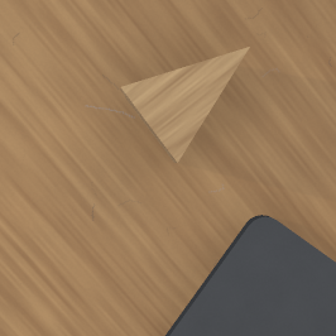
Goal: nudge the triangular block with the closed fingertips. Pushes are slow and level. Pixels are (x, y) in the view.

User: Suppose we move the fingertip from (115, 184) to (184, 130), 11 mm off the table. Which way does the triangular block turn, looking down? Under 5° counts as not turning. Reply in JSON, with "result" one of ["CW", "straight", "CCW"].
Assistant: {"result": "CCW"}
